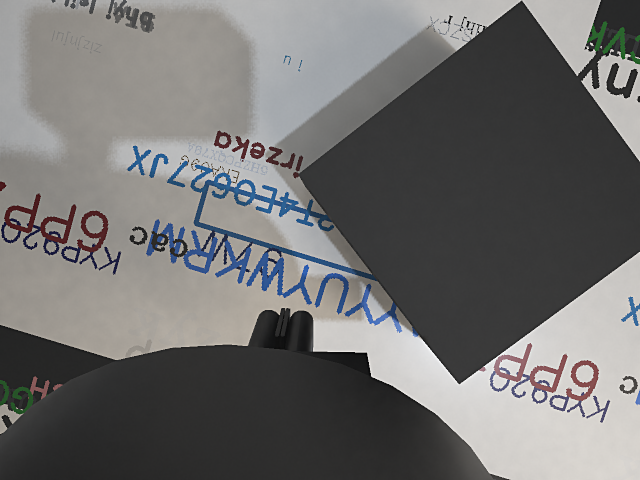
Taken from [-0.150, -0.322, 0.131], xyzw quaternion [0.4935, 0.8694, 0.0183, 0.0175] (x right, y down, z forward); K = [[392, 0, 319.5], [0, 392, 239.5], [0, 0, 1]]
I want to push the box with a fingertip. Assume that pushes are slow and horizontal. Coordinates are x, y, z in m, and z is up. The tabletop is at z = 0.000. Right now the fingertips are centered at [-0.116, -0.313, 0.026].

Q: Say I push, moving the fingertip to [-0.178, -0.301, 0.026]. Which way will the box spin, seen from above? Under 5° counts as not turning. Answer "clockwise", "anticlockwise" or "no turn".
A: clockwise

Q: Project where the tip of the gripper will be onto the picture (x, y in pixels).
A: [445, 172]
